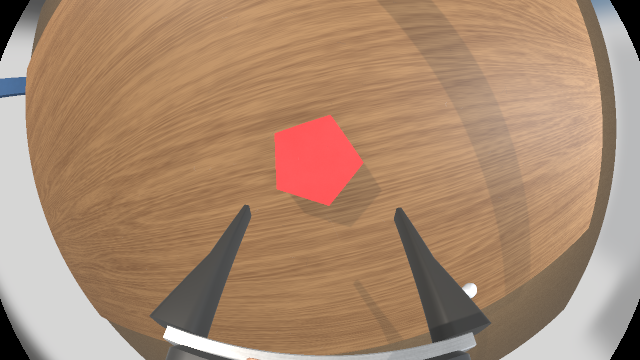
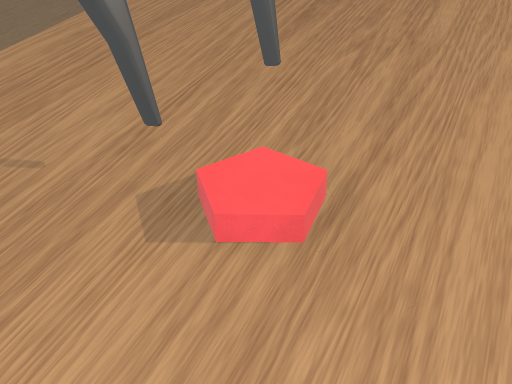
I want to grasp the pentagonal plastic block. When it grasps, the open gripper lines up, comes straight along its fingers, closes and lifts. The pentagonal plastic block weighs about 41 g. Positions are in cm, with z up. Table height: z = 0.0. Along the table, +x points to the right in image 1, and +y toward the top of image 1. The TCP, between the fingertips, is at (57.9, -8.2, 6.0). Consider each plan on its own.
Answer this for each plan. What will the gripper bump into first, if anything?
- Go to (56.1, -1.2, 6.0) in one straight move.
Nothing
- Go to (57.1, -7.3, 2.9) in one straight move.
Nothing
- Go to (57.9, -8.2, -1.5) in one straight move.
The table
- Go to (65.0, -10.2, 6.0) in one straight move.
Nothing
